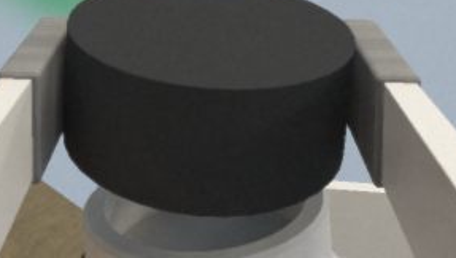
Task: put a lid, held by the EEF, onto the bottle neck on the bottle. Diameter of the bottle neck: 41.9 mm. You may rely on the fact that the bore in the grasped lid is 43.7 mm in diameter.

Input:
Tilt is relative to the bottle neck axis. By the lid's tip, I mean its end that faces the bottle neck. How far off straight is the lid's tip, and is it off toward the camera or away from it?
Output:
6°, away from the camera

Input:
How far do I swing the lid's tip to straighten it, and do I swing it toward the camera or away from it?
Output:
6°, toward the camera

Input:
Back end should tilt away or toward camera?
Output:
away

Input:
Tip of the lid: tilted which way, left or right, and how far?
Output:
8° to the left

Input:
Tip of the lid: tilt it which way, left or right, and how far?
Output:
8° to the right
